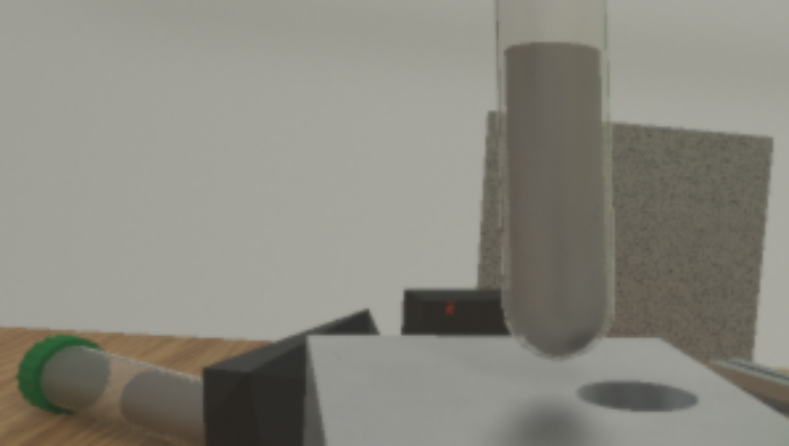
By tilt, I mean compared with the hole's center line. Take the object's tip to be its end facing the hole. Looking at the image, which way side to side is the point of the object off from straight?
Right

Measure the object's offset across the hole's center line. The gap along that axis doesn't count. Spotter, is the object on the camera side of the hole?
No

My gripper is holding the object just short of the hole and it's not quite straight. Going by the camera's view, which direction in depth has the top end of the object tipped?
Away from the camera

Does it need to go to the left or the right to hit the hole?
right

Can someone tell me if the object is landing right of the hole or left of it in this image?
It's landing left of it.

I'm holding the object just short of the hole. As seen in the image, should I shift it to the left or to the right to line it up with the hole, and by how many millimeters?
To the right, 16.2 mm
